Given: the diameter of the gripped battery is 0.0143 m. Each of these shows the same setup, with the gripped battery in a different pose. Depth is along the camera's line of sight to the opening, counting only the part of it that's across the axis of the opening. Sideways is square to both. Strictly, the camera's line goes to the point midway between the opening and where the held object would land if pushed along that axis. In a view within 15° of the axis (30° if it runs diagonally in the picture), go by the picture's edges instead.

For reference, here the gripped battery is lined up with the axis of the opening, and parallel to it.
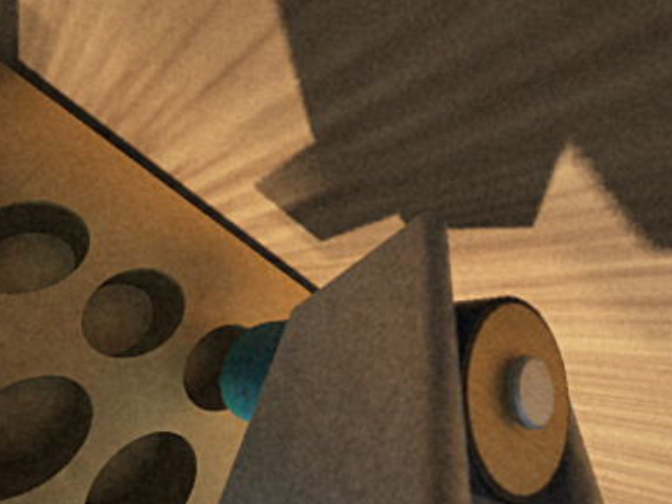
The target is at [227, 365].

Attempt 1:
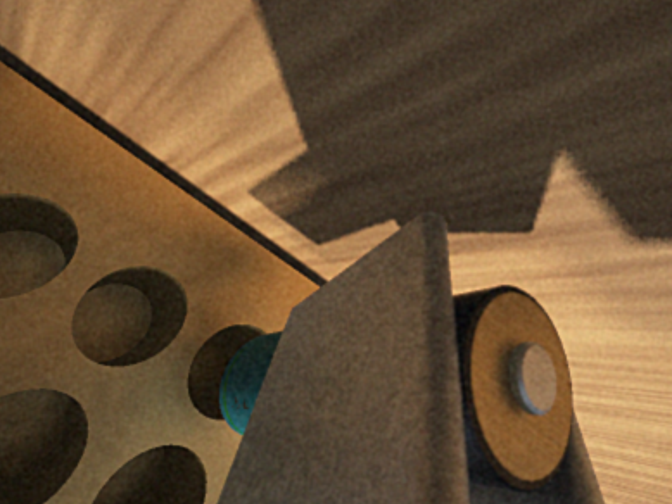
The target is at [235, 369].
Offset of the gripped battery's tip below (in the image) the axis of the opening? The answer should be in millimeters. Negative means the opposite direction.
1.3
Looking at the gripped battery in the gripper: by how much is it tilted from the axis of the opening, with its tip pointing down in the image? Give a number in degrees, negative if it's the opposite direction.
3

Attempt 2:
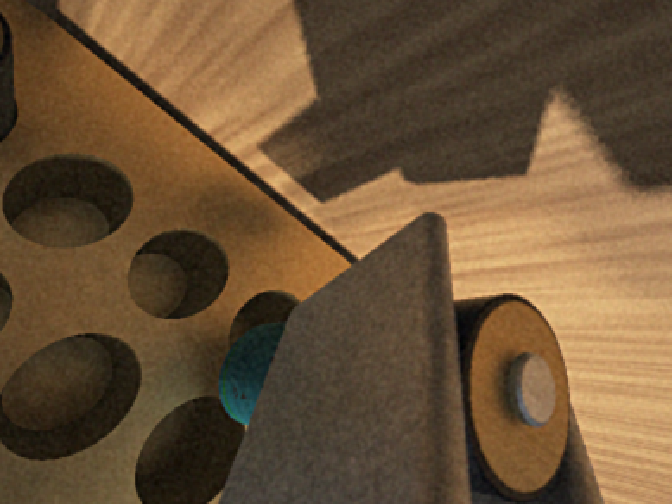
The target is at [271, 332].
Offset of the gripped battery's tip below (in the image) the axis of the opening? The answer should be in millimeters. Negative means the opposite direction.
6.1
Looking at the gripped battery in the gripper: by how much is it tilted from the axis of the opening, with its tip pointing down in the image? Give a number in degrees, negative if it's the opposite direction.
1

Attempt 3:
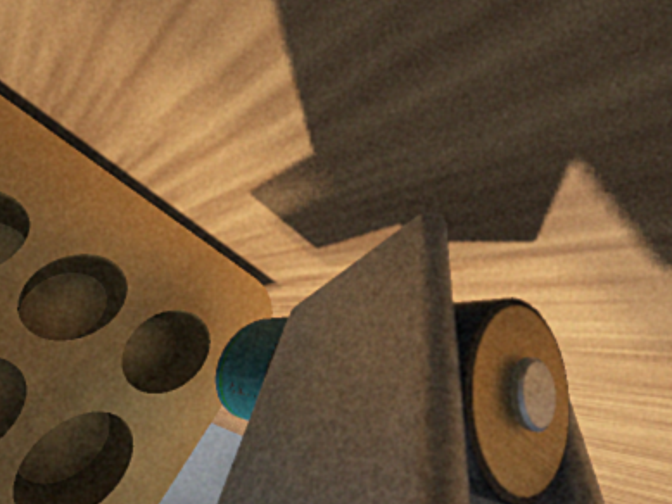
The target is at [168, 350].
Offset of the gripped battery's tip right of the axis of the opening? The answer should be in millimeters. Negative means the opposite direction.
7.7
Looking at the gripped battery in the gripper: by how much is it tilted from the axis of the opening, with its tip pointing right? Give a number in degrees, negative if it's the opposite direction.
-1
